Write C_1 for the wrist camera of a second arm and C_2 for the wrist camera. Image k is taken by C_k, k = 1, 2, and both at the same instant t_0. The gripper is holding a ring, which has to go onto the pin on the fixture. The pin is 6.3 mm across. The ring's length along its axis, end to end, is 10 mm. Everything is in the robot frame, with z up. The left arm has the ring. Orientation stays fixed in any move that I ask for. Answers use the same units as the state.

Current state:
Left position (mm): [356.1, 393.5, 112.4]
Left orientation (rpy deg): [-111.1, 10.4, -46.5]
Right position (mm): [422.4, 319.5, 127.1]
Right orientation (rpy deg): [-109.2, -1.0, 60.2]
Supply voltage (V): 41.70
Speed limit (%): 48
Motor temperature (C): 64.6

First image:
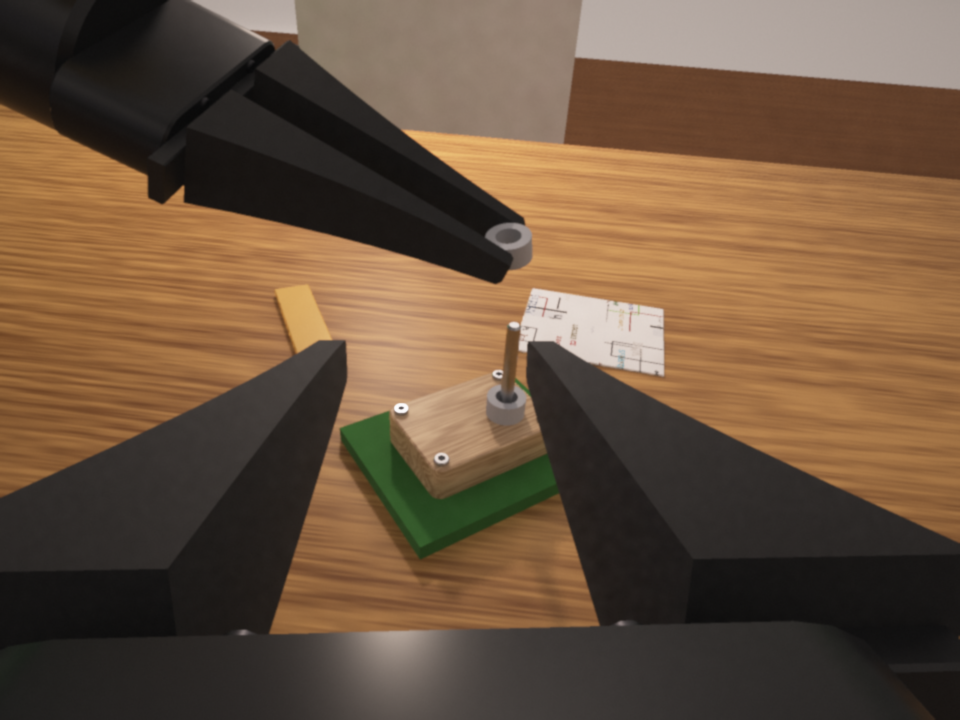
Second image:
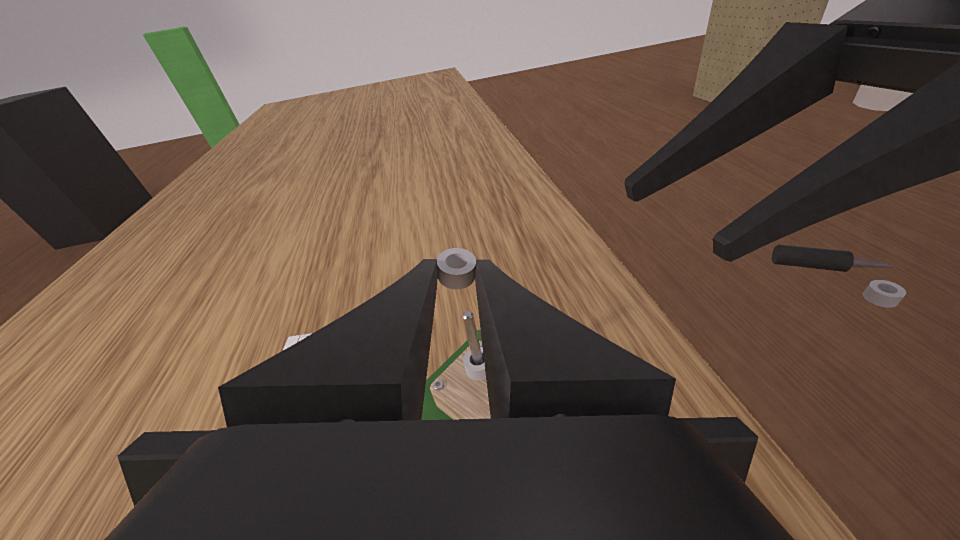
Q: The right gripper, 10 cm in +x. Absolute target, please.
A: [522.4, 319.5, 127.1]
